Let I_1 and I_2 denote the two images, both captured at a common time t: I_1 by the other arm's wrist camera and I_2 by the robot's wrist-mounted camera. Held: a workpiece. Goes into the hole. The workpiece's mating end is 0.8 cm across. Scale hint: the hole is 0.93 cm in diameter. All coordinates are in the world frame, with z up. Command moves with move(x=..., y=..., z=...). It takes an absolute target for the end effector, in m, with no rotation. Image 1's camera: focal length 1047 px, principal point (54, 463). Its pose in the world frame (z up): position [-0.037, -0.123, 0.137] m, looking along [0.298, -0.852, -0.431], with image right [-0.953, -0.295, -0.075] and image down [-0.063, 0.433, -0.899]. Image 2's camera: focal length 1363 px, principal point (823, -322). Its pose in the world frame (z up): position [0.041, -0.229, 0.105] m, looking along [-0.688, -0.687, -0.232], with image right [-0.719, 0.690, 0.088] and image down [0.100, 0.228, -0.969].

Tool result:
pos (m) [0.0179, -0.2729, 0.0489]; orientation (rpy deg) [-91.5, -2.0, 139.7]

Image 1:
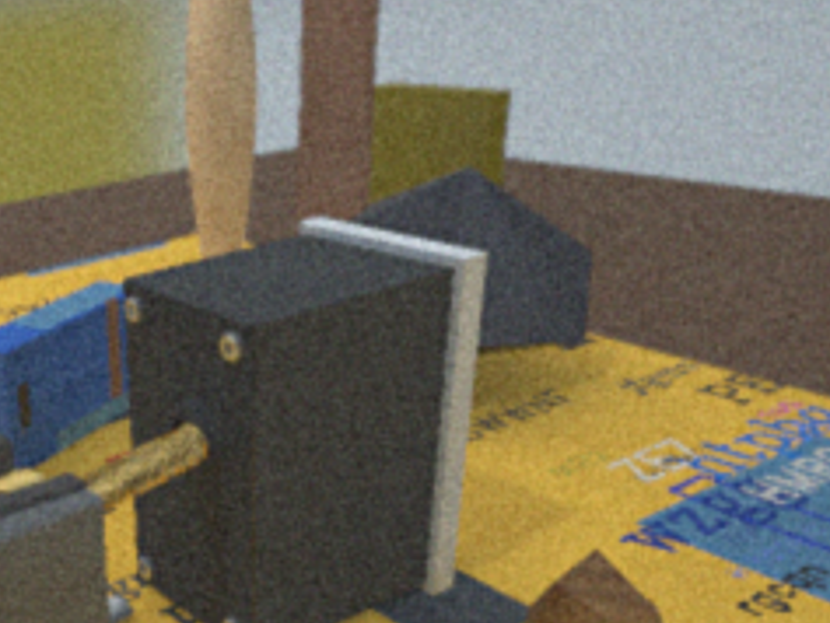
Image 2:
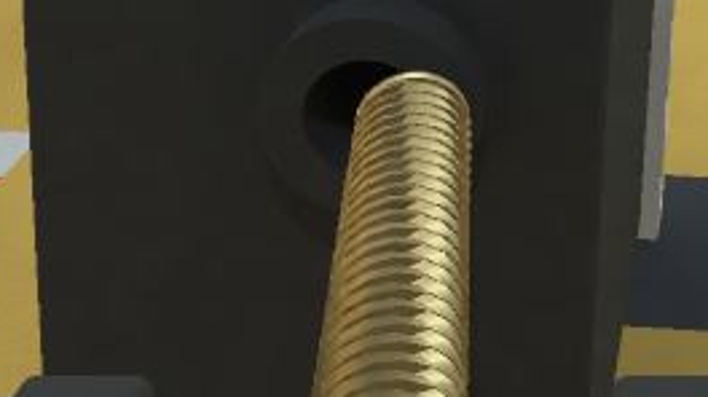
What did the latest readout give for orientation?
[-91.5, -2.0, 139.7]

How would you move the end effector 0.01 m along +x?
move(x=0.0279, y=-0.2729, z=0.0489)
